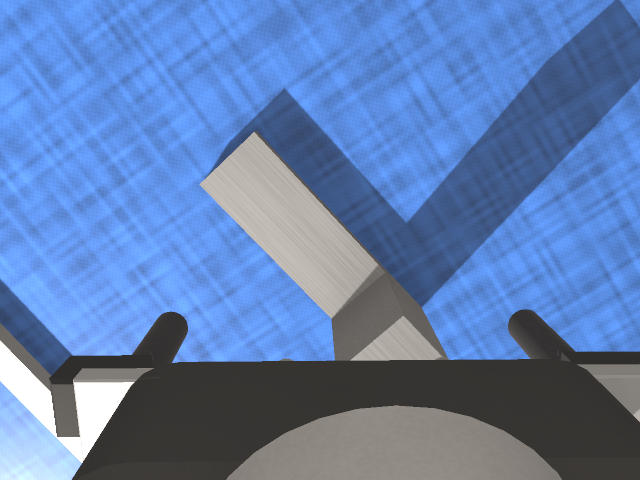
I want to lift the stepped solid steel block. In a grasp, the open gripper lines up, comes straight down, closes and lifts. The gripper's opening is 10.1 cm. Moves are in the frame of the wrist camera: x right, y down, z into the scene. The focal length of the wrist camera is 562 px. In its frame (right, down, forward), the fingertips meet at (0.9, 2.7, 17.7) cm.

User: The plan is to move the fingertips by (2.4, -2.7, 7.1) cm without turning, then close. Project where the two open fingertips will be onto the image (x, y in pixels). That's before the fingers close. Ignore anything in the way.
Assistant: (279, 242) and (507, 240)

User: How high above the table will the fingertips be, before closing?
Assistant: 3.4 cm

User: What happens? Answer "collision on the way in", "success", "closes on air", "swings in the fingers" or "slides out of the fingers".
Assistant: closes on air
